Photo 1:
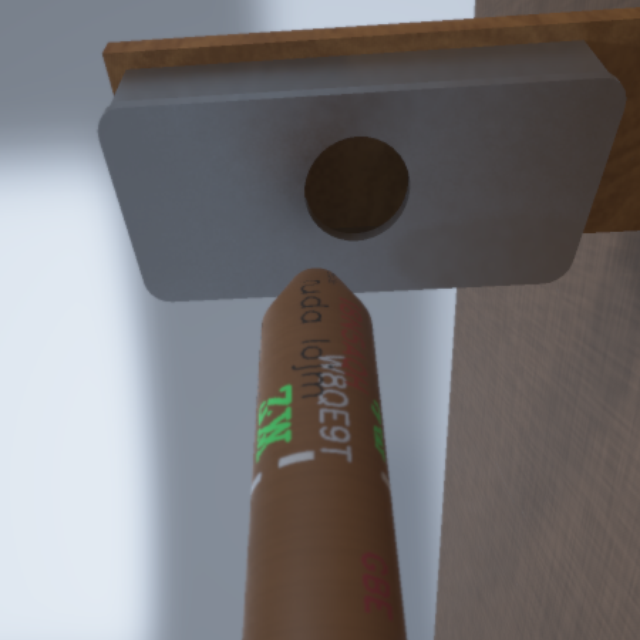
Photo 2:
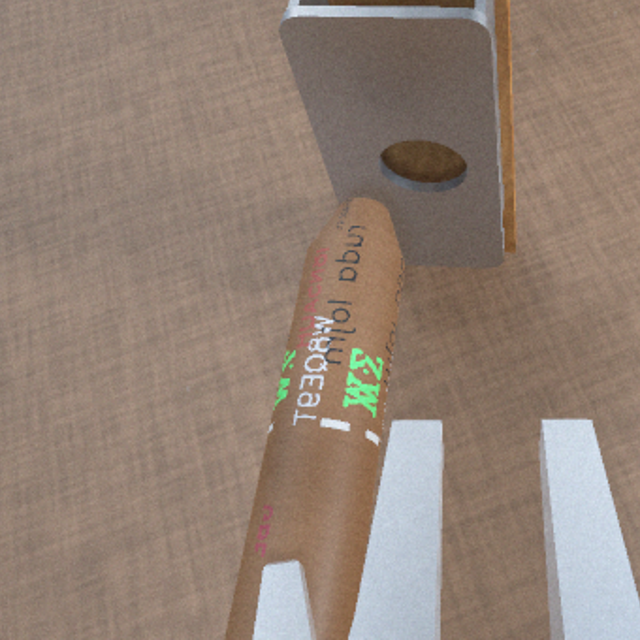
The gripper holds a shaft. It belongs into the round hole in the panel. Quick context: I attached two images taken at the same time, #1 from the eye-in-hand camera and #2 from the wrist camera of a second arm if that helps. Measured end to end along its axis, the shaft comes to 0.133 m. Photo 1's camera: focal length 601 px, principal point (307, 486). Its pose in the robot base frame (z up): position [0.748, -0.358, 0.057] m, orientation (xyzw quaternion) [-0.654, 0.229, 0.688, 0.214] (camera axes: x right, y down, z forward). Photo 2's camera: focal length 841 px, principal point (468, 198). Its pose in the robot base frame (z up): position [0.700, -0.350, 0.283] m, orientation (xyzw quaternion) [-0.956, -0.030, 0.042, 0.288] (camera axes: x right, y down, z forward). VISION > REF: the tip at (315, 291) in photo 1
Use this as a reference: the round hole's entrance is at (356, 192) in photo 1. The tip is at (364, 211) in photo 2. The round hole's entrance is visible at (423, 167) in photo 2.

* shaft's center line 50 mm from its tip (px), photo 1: (318, 418)
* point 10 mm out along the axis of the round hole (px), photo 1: (358, 210)
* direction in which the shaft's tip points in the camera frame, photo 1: [-0.01, -0.80, 0.60]
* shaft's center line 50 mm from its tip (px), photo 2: (338, 357)
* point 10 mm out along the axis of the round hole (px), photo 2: (419, 191)
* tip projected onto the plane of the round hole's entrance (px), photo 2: (376, 143)
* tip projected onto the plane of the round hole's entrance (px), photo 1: (314, 239)
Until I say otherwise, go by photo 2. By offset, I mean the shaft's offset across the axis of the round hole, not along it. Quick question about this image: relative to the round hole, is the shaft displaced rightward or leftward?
It's displaced leftward.
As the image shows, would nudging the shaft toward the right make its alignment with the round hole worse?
No
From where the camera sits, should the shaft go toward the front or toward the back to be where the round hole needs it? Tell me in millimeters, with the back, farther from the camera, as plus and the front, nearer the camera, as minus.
+10 mm
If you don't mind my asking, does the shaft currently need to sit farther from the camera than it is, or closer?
farther
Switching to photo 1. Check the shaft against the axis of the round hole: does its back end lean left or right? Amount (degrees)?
0°
